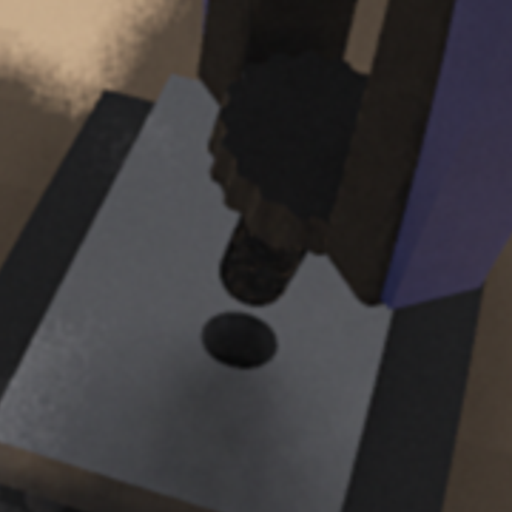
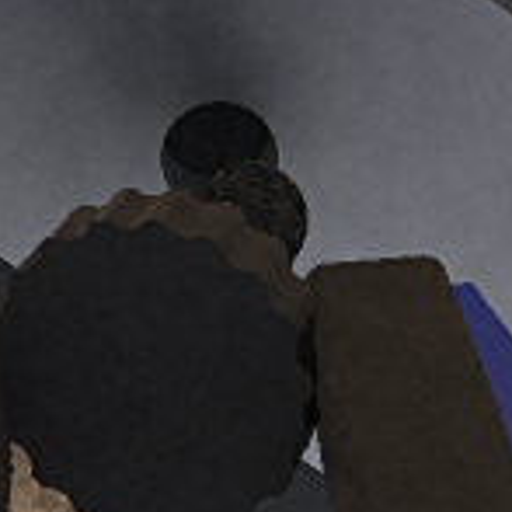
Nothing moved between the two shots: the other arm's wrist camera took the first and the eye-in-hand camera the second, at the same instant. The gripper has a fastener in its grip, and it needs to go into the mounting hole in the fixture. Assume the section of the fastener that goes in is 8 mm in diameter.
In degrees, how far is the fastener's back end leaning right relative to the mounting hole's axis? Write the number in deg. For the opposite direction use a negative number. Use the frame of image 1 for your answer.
7
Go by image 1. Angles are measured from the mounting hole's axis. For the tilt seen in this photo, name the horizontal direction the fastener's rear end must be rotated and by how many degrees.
Left, 7°
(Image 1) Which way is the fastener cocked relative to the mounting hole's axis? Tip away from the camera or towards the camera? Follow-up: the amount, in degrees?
15° away
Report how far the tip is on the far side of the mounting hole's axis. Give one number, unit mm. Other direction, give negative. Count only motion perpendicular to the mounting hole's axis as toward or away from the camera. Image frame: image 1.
2.4
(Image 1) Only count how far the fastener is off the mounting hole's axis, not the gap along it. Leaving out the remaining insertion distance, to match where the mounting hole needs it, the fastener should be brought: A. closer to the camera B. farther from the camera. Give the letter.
A
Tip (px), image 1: [252, 276]
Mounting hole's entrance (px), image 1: [239, 339]
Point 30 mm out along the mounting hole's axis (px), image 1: [287, 128]
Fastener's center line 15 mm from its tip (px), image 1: [288, 204]
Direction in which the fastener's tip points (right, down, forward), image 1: [-0.10, 0.36, 0.93]
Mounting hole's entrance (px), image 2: [219, 158]
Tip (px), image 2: [255, 213]
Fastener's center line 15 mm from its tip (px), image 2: [200, 297]
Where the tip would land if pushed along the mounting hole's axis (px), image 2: [248, 172]
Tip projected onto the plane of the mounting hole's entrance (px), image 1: [241, 324]
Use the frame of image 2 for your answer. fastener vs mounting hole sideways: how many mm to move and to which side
2.0 mm, left
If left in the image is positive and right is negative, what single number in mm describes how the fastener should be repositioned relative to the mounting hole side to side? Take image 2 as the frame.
+2.0 mm
